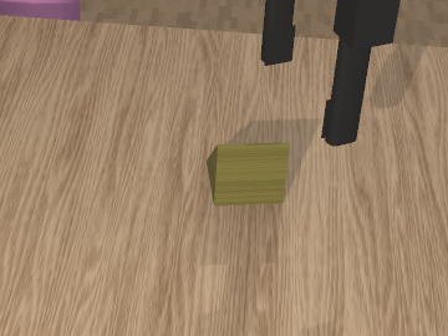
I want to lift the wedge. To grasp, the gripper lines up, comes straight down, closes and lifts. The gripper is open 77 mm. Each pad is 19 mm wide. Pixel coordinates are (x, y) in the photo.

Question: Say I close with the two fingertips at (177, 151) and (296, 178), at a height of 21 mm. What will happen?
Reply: It's held firmly, and lifts cleanly.
